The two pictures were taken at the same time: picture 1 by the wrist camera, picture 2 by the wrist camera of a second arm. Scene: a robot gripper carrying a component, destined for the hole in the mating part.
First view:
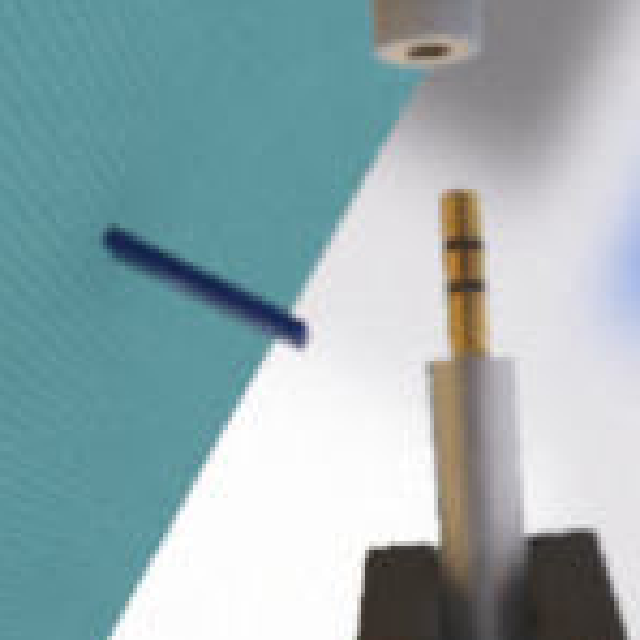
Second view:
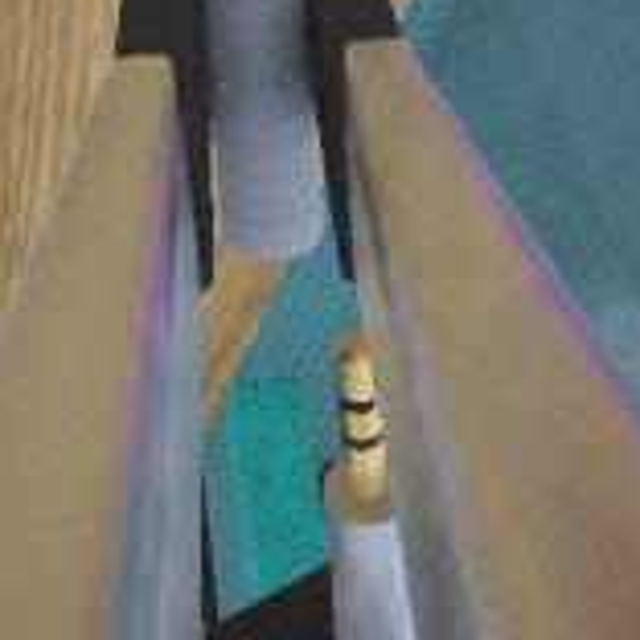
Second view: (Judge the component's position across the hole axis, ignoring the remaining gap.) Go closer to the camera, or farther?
Farther.
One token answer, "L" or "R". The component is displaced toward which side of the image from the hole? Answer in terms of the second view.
R
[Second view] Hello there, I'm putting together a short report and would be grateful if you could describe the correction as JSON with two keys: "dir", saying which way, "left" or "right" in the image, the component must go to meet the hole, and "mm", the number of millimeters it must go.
{"dir": "left", "mm": 6}
